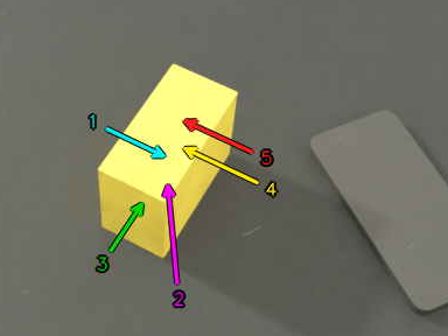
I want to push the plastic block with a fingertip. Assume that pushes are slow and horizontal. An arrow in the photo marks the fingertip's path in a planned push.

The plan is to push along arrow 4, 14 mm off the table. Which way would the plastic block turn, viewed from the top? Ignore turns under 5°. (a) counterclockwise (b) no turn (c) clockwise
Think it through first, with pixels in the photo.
The push goes from (256, 182) to (185, 148).
In the photo, it goes mostly left.
The center of mass is at (168, 161). Projected to the push's height, it's at (167, 178).
The push's line passes above the center of mass.
Pushing left, above the center of mass, turns it counterclockwise.
Answer: a
